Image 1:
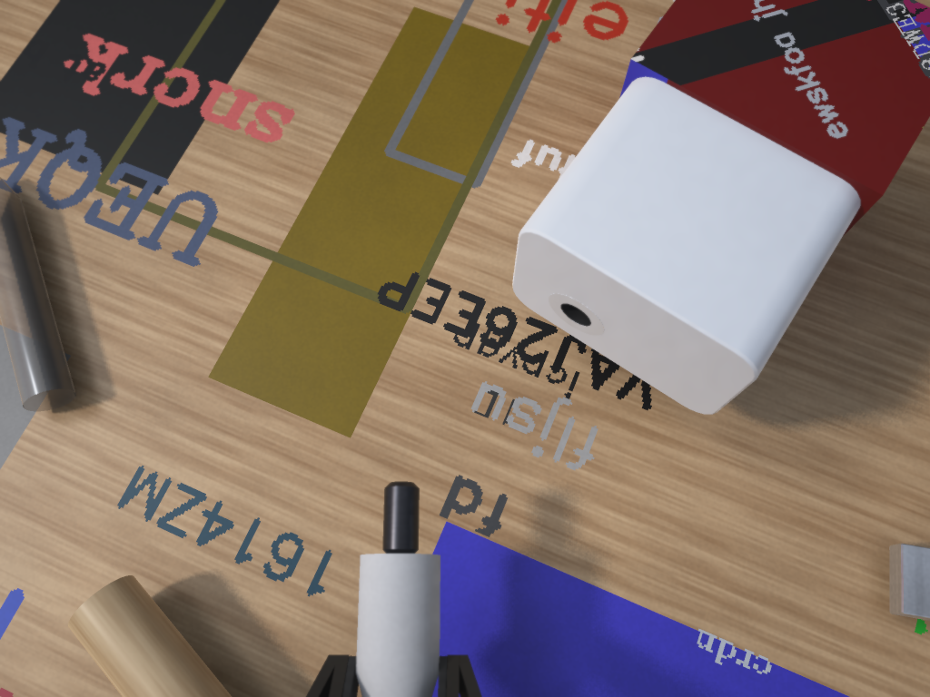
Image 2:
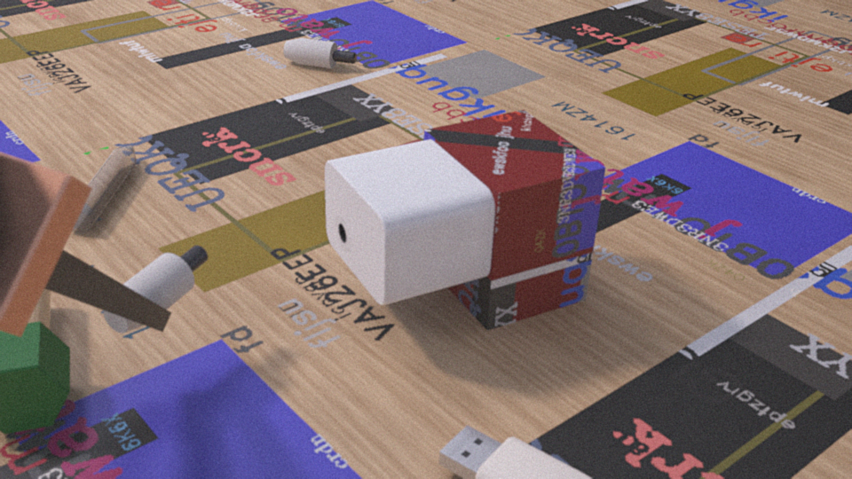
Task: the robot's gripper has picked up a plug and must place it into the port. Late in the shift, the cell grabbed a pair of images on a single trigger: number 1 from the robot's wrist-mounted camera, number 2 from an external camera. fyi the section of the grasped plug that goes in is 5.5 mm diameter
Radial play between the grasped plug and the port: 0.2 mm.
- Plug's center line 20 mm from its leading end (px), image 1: x=399, y=617
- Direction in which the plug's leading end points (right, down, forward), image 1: [0.00, -0.96, 0.29]
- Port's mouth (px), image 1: x=575, y=314
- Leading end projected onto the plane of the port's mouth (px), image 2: x=332, y=221
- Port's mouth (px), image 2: x=342, y=233
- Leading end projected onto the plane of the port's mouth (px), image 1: x=539, y=292
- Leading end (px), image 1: x=402, y=483
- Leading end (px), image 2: x=201, y=252
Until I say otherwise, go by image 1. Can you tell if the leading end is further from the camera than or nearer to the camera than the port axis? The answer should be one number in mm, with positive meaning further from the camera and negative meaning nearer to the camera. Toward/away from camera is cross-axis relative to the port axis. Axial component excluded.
1
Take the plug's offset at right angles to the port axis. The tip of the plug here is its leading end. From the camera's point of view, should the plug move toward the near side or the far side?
Toward the near side.
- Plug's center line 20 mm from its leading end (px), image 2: x=154, y=290
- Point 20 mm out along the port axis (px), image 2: x=277, y=248
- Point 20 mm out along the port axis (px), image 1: x=509, y=409
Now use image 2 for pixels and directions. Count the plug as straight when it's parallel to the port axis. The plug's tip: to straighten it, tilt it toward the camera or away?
Toward, by 29°.
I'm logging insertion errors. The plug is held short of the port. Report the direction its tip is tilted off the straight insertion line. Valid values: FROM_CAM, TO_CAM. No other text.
FROM_CAM
